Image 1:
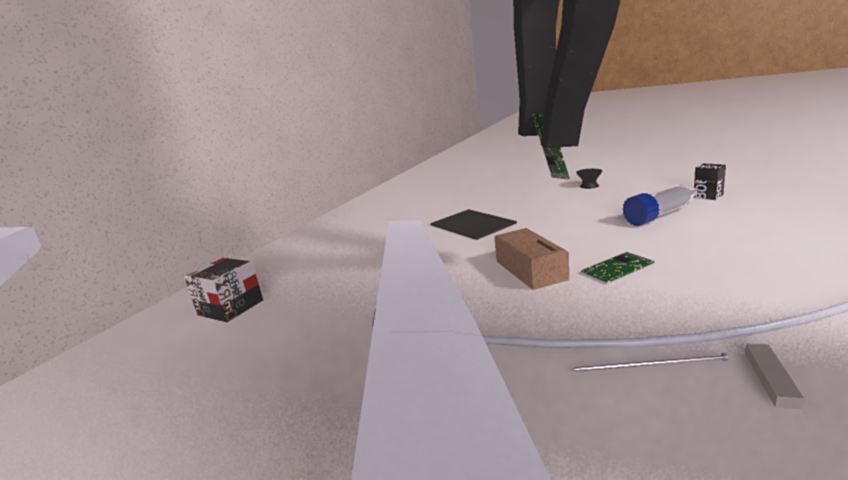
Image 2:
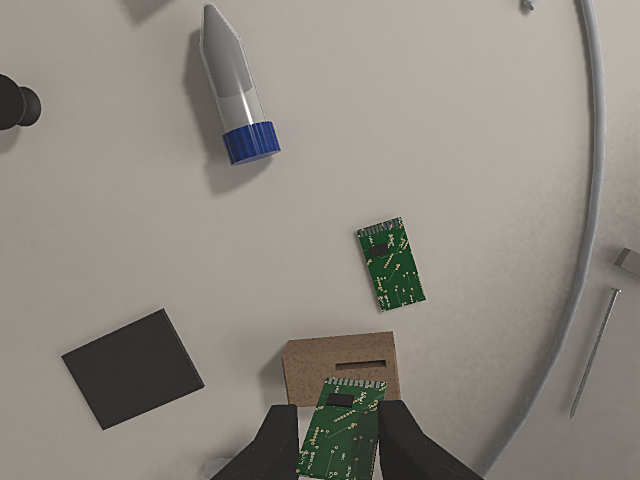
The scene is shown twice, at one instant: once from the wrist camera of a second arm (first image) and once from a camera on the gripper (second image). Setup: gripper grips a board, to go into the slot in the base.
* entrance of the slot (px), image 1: (544, 244)

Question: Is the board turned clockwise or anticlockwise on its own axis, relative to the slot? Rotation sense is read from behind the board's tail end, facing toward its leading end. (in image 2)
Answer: clockwise

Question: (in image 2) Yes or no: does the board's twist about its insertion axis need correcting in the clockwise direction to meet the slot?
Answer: No
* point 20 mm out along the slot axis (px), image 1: (542, 216)
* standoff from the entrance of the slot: 43.9 mm
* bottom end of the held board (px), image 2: (356, 380)

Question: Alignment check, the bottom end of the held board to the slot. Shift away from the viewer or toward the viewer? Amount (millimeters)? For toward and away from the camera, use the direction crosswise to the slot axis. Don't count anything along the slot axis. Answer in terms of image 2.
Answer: away, 14.0 mm

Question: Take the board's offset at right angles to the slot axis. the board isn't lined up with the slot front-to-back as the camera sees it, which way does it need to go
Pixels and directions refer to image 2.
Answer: back, away from the camera
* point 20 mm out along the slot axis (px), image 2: (359, 385)

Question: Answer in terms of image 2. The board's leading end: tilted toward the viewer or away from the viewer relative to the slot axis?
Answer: toward

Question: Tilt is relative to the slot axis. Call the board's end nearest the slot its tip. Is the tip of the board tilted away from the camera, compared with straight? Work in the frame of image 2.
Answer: No
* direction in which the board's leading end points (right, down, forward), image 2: [0.24, -0.36, 0.90]
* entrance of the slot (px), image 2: (359, 365)
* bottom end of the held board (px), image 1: (560, 178)
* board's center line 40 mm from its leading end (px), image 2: (334, 467)
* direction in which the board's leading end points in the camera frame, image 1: [0.36, 0.90, 0.23]

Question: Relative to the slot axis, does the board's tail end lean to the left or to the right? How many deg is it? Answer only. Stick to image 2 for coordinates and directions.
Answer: left, 8°

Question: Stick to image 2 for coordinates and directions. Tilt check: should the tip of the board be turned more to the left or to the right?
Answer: left
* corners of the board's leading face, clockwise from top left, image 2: (326, 376), (386, 381), (386, 385), (326, 380)
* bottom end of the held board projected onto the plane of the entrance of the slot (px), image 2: (358, 337)
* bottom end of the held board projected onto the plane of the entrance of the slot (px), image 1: (563, 240)

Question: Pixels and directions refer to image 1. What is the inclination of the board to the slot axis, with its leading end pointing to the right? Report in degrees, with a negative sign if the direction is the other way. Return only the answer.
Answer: 14

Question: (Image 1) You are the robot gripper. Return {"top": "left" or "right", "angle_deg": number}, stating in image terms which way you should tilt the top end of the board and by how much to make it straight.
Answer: {"top": "right", "angle_deg": 14}
